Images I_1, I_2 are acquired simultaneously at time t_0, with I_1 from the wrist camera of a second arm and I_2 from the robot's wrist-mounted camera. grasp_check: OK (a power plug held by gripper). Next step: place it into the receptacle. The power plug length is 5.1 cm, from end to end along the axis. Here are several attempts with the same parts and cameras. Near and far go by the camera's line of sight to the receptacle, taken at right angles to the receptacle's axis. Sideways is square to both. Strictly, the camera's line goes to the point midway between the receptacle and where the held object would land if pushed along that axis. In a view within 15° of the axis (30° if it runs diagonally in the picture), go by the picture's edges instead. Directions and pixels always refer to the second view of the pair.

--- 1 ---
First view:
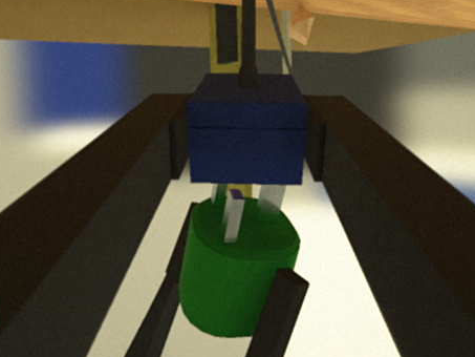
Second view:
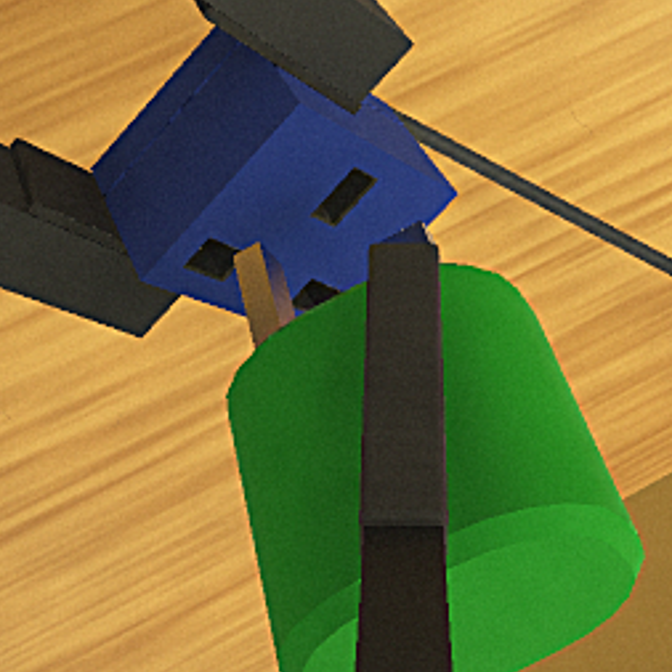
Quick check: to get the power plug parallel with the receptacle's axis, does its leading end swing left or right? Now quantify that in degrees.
Left, 12°
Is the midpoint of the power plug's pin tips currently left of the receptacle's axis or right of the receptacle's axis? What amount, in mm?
Right, 2.9 mm

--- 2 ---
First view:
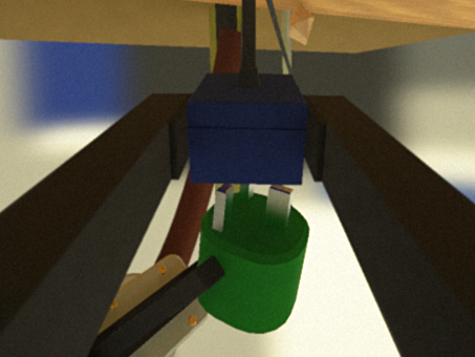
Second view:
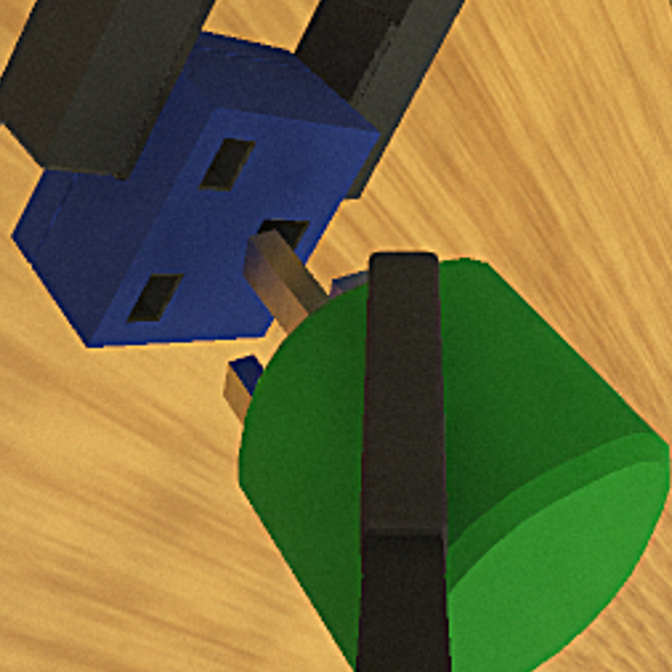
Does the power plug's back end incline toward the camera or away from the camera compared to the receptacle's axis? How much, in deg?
Toward, 5°
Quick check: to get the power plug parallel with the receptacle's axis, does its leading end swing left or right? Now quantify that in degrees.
Left, 3°
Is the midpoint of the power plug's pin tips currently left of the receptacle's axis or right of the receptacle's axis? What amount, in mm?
Right, 1.2 mm
